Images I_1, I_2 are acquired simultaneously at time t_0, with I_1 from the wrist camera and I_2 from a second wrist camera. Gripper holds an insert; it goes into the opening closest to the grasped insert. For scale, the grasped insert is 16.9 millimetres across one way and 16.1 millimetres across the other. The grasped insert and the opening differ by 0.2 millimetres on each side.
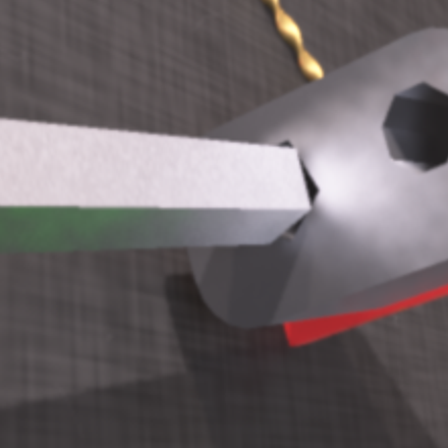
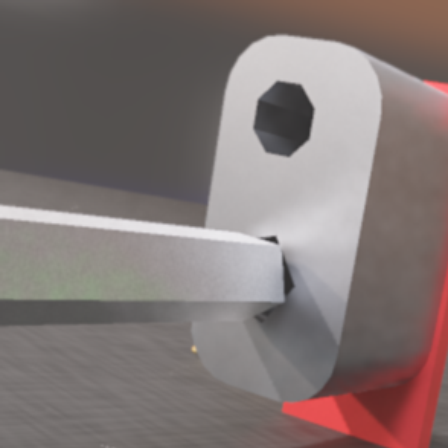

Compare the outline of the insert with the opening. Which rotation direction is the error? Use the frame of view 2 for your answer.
Clockwise
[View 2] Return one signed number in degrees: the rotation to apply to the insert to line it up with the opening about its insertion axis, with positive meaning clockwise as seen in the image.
-20
